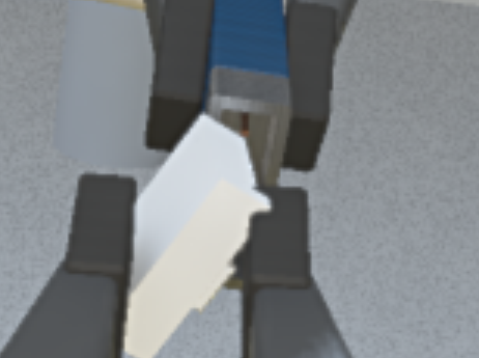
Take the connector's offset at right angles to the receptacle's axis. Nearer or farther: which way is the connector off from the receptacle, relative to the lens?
Nearer

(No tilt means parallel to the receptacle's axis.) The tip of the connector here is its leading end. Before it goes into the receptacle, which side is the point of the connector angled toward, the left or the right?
It's angled toward the left.

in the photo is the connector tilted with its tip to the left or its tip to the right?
left

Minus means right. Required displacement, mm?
-6.4 mm

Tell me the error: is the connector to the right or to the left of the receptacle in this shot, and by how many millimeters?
To the left, 6.4 millimeters

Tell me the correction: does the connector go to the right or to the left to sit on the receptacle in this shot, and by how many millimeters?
To the right, 6.4 millimeters

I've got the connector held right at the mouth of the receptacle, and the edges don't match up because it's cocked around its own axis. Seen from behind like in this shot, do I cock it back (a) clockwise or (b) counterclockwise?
b

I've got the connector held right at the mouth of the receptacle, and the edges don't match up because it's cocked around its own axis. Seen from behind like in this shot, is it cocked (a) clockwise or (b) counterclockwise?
a

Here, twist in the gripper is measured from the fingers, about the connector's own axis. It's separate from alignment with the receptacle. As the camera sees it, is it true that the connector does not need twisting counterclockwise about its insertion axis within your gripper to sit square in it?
No
